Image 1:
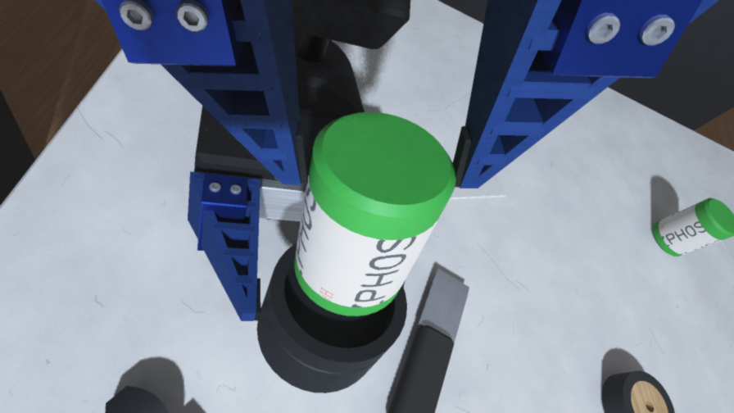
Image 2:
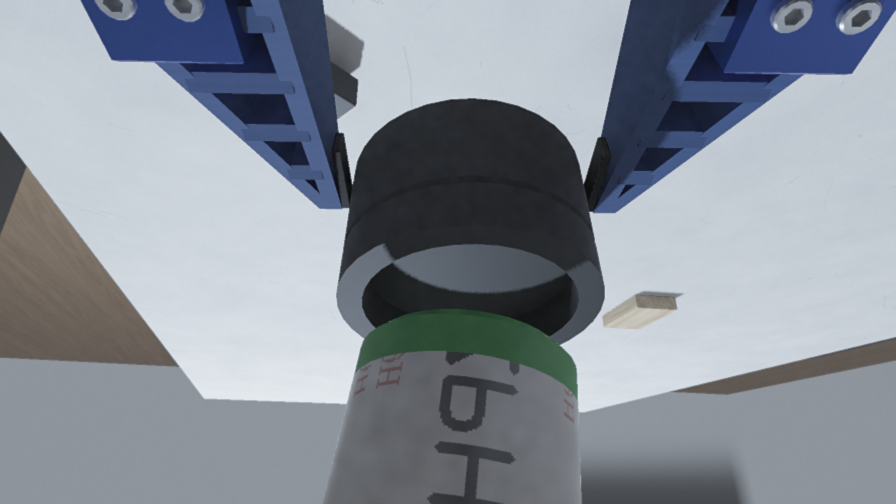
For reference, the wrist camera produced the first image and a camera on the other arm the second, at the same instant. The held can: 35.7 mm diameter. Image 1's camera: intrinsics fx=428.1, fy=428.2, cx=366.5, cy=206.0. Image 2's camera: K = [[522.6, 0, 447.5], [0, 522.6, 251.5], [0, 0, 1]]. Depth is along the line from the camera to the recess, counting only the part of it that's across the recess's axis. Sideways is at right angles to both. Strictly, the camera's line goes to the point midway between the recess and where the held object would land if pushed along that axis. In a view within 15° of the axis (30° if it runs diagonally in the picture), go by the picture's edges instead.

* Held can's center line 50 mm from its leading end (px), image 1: [386, 159]
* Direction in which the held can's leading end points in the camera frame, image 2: [0.12, -0.80, 0.59]
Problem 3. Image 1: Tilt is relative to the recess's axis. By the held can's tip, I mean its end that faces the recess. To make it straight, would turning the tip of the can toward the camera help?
Yes
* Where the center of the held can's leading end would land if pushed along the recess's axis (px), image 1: [339, 285]
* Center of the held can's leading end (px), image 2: [467, 357]
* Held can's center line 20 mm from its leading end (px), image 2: [454, 484]
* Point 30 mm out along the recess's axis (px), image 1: [371, 242]
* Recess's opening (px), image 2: [469, 308]
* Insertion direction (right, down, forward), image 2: [0.00, -0.81, 0.59]
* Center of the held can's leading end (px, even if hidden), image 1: [348, 268]
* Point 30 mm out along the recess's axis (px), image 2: [473, 482]
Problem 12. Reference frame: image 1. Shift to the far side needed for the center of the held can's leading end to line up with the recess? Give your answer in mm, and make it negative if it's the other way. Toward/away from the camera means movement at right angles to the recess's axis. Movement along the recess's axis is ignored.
-2
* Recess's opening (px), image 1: [341, 291]
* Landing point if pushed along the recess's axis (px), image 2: [466, 301]
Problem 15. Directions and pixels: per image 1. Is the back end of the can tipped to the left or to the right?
left
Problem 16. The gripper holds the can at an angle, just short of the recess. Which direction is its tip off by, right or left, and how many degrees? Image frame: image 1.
Right, 6 degrees
